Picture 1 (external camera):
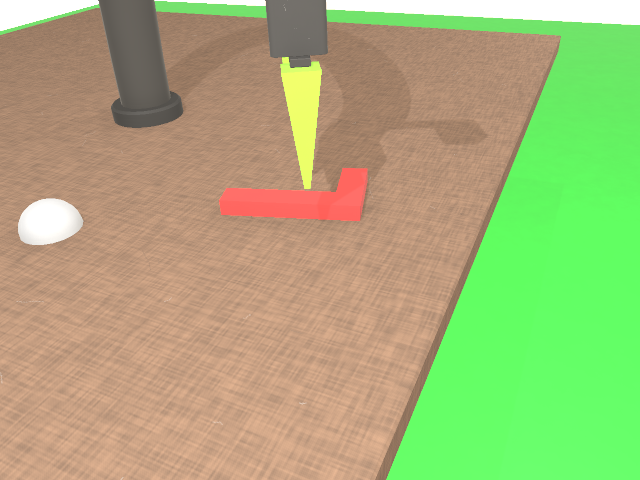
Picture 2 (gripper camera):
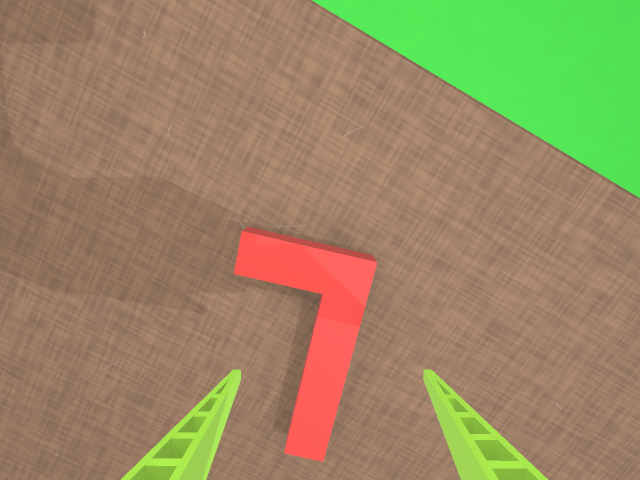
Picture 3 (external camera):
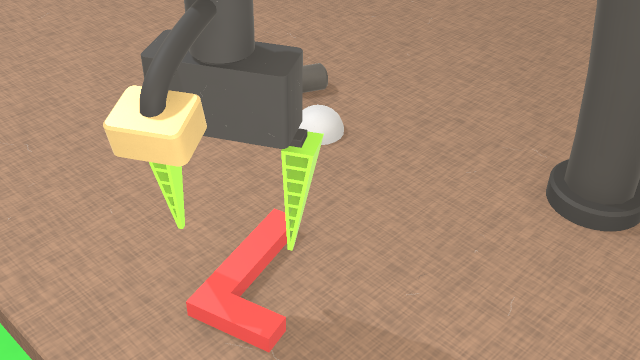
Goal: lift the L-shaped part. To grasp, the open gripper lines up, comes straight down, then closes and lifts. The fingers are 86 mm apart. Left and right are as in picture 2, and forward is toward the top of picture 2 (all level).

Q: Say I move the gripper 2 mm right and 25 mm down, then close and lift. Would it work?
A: No.

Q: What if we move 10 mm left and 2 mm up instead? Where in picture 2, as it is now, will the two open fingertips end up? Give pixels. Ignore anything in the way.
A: [219, 376] and [403, 376]

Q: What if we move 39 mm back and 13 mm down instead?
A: [250, 426] and [412, 427]

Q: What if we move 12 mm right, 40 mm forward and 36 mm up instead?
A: [243, 331] and [490, 330]

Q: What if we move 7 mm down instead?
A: [244, 366] and [419, 366]

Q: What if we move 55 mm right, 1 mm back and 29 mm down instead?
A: [353, 347] and [511, 347]
